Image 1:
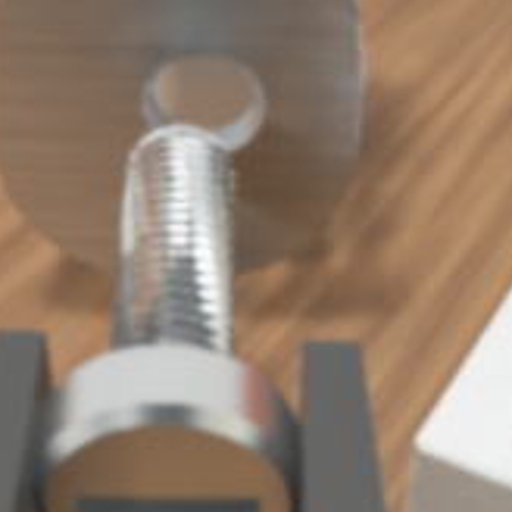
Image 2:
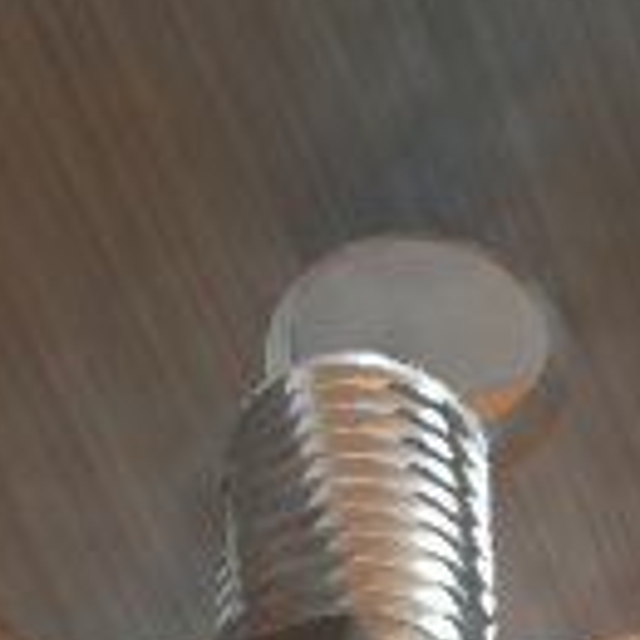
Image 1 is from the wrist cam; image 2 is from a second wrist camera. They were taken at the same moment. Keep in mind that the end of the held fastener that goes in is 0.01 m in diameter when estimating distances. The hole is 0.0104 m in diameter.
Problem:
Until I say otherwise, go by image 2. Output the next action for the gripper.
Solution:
Swing the held fastener's rear end 3.1° left, pivoting on its tip. Move the held fastener 2 mm right and 1 mm farther from the camera. Then push it straight in.
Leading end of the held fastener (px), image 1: (180, 167)
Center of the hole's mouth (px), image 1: (203, 105)
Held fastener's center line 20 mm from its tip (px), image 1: (174, 305)
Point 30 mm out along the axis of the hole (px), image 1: (188, 315)
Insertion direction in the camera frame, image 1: [-0.04, -0.56, 0.83]
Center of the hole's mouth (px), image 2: (419, 366)
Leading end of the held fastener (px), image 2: (357, 456)
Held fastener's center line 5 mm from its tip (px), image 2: (355, 532)
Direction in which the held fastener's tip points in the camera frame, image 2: [-0.08, -0.60, 0.79]
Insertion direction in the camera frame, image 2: [-0.03, -0.59, 0.80]
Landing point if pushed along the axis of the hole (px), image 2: (371, 338)
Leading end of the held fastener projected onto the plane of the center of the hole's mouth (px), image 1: (185, 115)

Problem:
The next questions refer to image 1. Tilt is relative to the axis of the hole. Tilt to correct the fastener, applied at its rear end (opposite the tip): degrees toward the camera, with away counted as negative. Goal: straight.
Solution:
-2.8°
